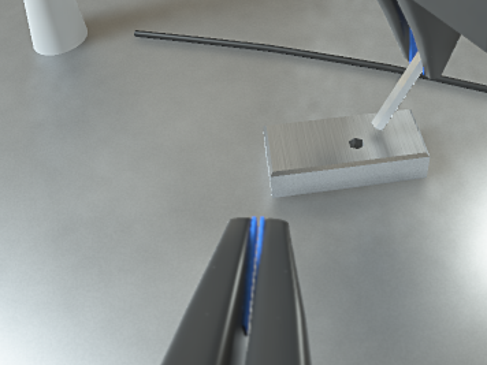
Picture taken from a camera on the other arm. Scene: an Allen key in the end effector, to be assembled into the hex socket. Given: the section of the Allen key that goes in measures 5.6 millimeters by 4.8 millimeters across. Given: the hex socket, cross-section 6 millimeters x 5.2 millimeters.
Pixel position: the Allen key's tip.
(377, 125)
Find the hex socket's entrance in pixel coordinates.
(356, 143)
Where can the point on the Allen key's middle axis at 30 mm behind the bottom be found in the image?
(418, 63)
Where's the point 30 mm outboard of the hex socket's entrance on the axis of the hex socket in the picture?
(359, 77)
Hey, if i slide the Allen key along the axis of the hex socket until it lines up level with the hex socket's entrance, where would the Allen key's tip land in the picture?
(377, 131)
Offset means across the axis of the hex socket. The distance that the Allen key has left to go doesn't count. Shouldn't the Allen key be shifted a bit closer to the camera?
Yes
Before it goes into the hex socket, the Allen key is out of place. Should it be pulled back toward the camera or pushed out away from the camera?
Pulled back
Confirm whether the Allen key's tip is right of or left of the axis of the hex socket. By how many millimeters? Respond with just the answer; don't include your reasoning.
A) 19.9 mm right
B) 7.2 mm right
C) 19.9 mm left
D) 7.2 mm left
B
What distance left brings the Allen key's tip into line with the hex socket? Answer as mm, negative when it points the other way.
7.2
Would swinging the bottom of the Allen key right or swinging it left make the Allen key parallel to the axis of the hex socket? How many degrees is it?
right, 25 degrees
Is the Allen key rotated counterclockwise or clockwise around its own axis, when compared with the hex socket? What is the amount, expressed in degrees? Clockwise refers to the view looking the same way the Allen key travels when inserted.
Unclear from this view: probably between 17 degrees counterclockwise and 47 degrees counterclockwise. I'd look again from closer, or from another side.
